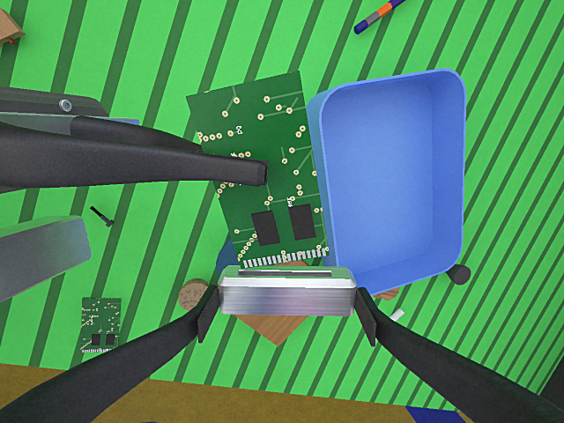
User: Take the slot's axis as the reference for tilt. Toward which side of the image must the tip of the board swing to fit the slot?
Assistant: Left

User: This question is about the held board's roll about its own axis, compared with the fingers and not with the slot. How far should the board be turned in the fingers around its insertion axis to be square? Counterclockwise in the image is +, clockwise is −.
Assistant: -8°

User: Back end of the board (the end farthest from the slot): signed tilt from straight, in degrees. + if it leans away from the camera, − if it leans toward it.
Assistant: -5°
